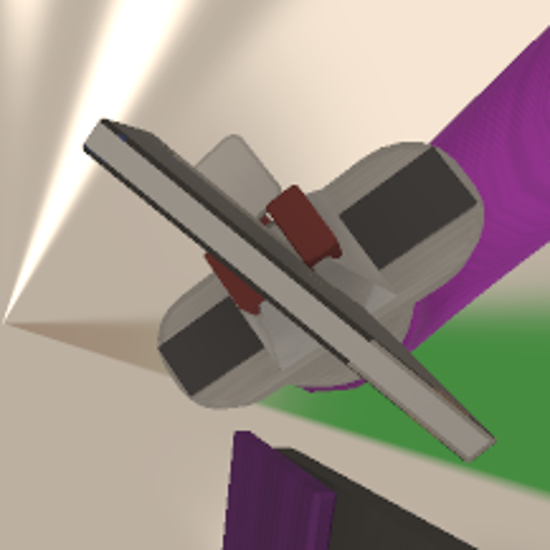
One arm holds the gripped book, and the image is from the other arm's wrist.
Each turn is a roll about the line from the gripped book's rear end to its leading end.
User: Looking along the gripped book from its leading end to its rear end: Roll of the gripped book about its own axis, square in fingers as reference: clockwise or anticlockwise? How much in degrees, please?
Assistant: 13° anticlockwise
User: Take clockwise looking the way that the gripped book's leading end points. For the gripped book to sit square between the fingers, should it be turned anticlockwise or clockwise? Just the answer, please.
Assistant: anticlockwise
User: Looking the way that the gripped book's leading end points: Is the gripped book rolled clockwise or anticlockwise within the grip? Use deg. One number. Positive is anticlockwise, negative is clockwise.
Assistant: -13
